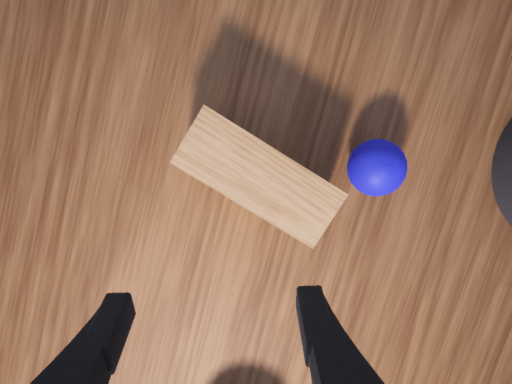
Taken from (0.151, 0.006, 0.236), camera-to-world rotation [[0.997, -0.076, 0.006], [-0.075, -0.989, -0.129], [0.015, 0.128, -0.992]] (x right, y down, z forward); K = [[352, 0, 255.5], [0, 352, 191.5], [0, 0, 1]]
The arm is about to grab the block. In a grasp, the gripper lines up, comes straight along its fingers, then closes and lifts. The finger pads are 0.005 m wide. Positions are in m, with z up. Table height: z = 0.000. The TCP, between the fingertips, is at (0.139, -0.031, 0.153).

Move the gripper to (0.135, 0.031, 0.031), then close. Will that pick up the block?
No.

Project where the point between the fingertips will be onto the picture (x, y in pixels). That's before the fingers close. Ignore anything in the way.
(219, 105)

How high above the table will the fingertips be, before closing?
0.031 m

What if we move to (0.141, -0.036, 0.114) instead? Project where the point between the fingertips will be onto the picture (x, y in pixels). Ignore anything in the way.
(231, 265)

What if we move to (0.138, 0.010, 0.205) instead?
(99, 112)

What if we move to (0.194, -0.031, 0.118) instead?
(383, 243)

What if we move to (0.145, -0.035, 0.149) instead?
(239, 307)

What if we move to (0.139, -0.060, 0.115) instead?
(232, 328)

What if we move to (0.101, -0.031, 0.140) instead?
(84, 290)
